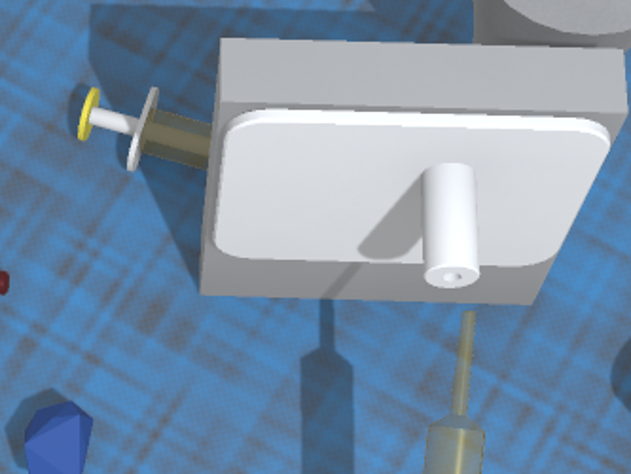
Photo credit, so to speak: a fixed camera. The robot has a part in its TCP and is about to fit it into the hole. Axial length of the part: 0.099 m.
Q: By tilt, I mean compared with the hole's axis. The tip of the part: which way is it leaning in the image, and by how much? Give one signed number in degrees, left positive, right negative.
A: -8°
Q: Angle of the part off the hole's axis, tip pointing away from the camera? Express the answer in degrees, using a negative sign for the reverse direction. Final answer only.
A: -18
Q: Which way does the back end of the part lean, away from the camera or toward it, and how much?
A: Away from the camera, 18 degrees.
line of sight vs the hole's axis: 65°
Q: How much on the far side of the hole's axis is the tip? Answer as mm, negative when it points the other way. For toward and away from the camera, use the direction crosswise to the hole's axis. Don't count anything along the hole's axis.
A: -8.8
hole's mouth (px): [451, 277]
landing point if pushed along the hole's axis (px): [467, 259]
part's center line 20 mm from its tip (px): [459, 406]
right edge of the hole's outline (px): [461, 276]
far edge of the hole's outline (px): [451, 281]
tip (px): [469, 311]
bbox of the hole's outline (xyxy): [442, 273, 461, 281]
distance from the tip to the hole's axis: 9.5 mm
